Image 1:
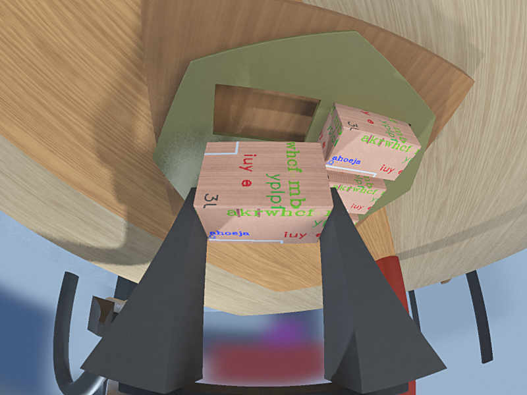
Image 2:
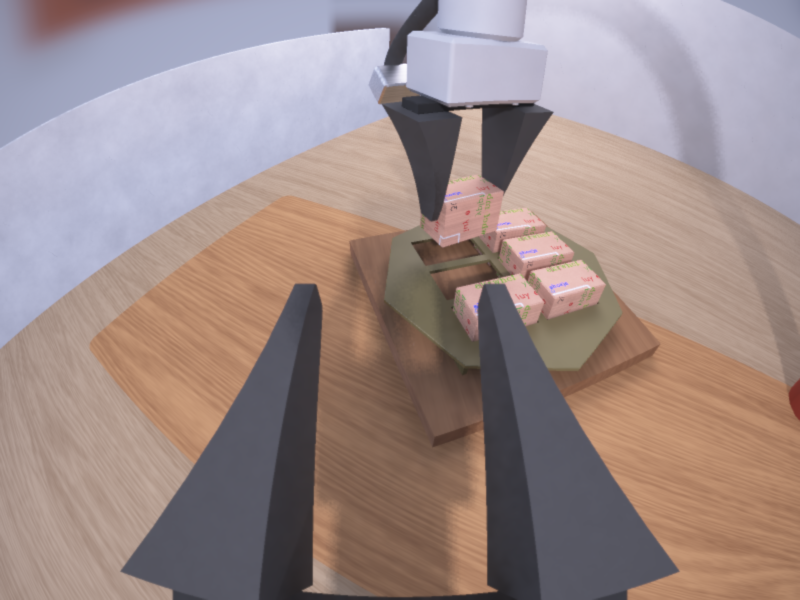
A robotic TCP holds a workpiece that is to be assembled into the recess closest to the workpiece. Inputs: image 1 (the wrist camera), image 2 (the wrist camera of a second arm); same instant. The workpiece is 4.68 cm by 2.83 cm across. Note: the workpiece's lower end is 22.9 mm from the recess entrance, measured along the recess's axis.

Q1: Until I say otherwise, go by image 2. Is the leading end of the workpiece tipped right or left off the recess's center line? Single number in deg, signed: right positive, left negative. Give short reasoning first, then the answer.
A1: Leading end at (458, 229)
30 mm back along its center line: (463, 191)
If it were straight, that would be at (463, 191)
The difference has a component of 0.3 px left
At about 1.51 px/mm, that's 0.3 / 1.51 = 0.2 mm
Its back end leans asin(0.2 / 30) = 0° that way
Answer: 0

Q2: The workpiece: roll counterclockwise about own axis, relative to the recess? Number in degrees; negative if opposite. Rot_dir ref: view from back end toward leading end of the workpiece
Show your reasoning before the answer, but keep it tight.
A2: Across its leading end, its midline runs from (431, 237) to (483, 221)
Matched to the recess, that would run from (428, 234) to (486, 224)
So it's rolled about 10° counterclockwise
Answer: 10

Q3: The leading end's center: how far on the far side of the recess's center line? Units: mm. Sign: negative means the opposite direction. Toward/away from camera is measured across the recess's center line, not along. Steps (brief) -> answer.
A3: Image 2: leading end at (458, 229), recess at (447, 248)
Image 1: leading end at (263, 164), recess at (263, 116)
Let g be the gap along the axis, d the offset away from image 2's camera, and s the offset to the right in image 2
s ≈ 6.1 mm
In image 2 it looks 14.3 mm out along the axis: 0.82 g + 0.58 d - 0.01 s = 14.3
In image 1 it looks 21.2 mm out along the axis: 0.59 g - 0.63 d + 0.51 s = 21.2
Solving: g = 22.8 mm, d = -7.4 mm
Answer: -7.4

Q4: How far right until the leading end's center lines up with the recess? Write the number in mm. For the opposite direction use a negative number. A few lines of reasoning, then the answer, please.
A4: Leading end at (458, 229), recess at (447, 248)
Gap along the axis ≈ 22.9 mm
Pushed straight in, it lands at (455, 254)
Its miss has a component of 8.2 px right
Scale that way ≈ 1.34 px/mm
Offset = 8.2 / 1.34 = 6.1 mm
Answer: -6.1
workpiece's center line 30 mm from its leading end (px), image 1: (263, 222)
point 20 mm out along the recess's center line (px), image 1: (263, 143)
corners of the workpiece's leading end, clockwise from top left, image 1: (209, 142), (318, 142), (309, 183), (218, 182)
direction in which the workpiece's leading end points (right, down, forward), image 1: [0.01, -0.81, 0.58]
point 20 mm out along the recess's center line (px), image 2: (450, 225)
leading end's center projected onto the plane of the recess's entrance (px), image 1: (263, 131)

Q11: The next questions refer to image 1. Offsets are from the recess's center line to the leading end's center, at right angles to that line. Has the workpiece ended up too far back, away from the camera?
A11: Yes

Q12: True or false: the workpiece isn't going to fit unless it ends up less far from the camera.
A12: True
